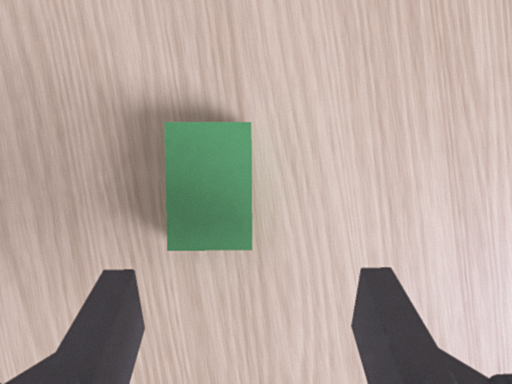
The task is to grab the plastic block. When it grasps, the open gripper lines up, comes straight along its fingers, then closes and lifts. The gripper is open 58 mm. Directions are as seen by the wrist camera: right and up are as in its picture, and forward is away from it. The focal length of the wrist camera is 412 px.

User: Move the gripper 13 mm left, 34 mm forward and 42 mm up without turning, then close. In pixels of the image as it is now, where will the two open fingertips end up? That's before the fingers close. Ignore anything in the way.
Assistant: [131, 156] and [296, 156]

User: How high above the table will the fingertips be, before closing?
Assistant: 14 mm

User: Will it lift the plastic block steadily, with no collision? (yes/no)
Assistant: yes

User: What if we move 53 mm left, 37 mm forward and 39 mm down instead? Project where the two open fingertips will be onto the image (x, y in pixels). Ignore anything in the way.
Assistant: [22, 381] and [185, 379]

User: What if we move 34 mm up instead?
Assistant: [140, 172] and [355, 171]

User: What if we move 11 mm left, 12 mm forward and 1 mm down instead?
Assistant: [115, 293] and [310, 291]
